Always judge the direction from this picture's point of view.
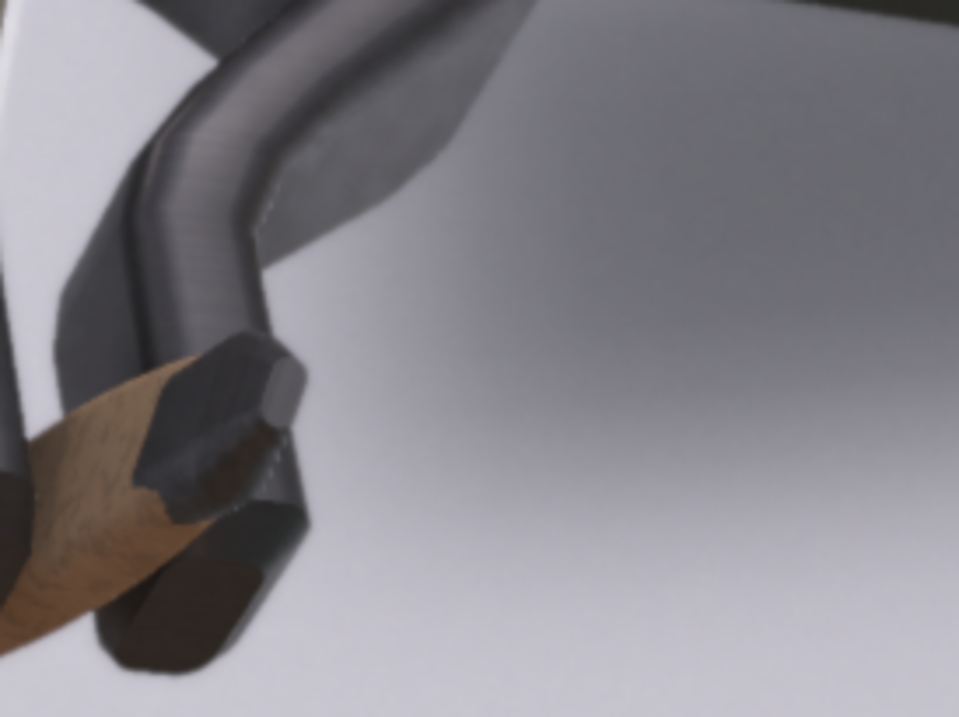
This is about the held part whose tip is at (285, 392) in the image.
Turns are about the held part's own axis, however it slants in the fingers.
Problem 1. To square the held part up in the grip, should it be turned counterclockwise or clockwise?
counterclockwise
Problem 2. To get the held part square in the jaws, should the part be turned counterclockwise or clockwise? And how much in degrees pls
counterclockwise, 18 deg
